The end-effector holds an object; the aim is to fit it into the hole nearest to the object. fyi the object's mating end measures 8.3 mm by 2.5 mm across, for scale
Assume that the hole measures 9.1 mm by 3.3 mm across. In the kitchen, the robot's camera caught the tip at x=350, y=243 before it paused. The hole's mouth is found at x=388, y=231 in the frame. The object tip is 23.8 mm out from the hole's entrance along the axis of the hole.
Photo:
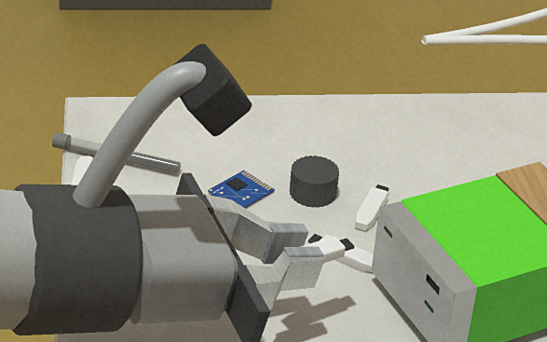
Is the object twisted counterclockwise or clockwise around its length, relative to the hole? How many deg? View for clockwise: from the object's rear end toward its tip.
Hard to tell from this view: probably between 13° clockwise and 17° counterclockwise. I'd look again from closer, or from another side.
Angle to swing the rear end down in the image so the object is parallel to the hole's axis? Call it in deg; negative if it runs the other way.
-1
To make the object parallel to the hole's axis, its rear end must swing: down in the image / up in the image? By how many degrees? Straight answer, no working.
Up, 1°
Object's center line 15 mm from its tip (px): x=326, y=250
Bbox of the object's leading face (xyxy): [346, 237, 354, 248]
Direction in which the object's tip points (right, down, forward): [0.85, -0.18, 0.50]
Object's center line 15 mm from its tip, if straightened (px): x=325, y=250
